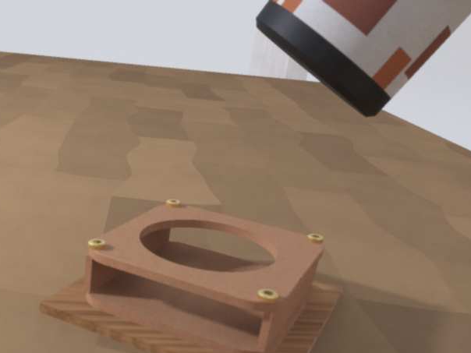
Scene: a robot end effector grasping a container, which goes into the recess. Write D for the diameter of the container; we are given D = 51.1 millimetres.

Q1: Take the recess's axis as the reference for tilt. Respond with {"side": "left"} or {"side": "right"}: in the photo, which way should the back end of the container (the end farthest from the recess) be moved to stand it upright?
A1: {"side": "left"}
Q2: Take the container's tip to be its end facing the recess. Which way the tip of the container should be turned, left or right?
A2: It should be turned to the right.
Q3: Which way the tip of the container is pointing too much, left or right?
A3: It points too much to the left.
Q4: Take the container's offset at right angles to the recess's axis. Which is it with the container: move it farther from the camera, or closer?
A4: Move it farther from the camera, 13.7 mm.
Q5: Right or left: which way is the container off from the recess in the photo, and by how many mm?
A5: Right, 24.9 mm
